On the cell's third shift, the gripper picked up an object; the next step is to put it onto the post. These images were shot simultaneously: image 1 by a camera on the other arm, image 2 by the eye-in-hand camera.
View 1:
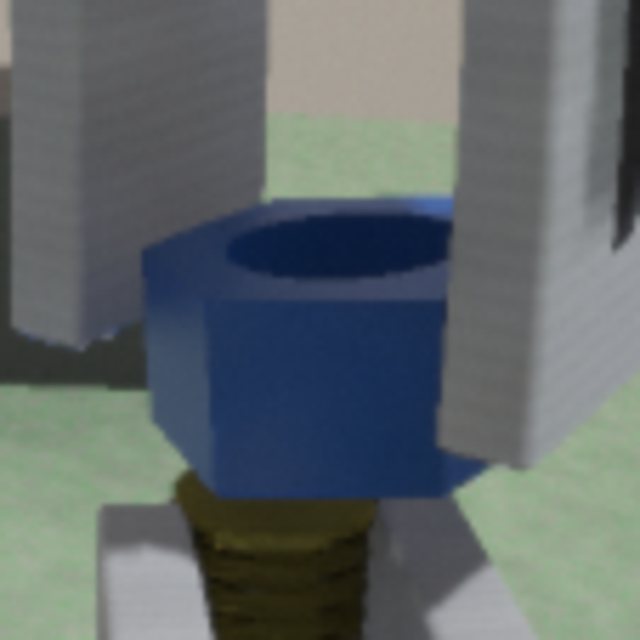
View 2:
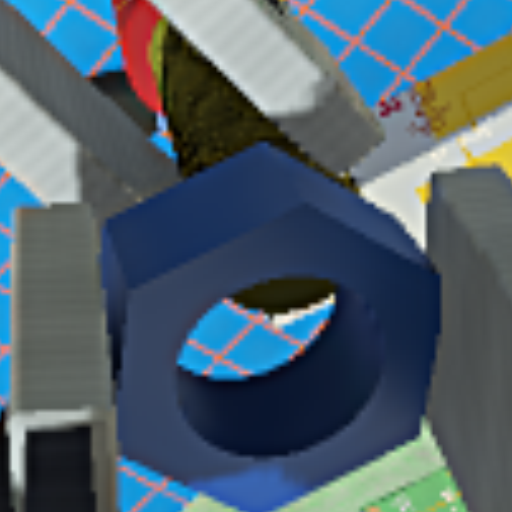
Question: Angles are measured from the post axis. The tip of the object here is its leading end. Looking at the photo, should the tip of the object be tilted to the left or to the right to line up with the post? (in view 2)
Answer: To the right.

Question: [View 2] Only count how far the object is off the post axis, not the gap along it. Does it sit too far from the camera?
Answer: Yes.

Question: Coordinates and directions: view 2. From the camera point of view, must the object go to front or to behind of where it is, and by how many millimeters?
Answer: To front, 0.9 mm

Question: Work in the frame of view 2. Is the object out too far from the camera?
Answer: Yes

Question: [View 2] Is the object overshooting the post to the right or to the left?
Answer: left
